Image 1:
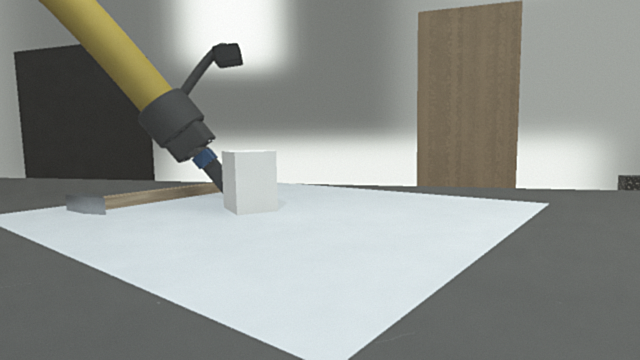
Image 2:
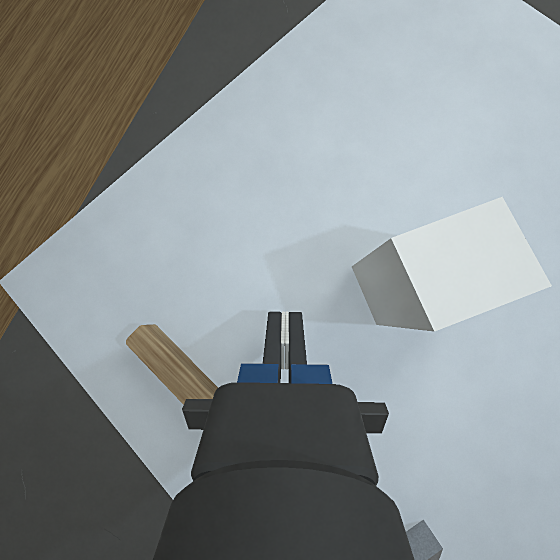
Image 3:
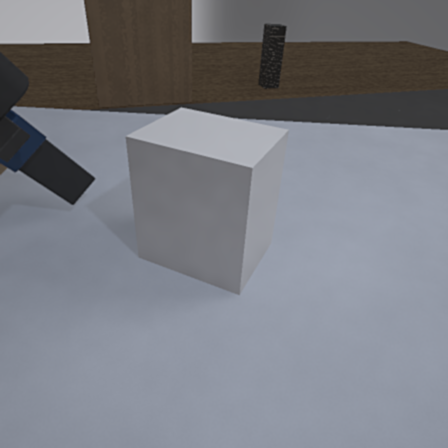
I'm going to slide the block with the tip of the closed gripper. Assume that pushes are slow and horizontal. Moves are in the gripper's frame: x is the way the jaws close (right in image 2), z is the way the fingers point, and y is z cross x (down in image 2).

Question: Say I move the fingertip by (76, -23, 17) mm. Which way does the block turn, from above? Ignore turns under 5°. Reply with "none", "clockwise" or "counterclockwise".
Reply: none

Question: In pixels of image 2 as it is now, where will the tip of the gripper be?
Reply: (388, 285)

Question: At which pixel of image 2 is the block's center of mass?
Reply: (426, 273)
